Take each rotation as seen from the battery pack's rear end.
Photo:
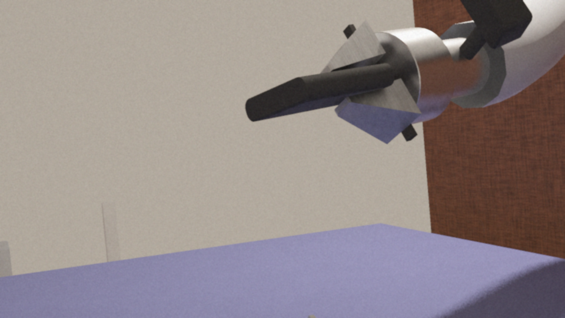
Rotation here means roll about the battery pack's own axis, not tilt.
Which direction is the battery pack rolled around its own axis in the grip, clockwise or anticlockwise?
anticlockwise
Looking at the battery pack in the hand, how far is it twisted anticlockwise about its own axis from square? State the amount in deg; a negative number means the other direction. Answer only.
19
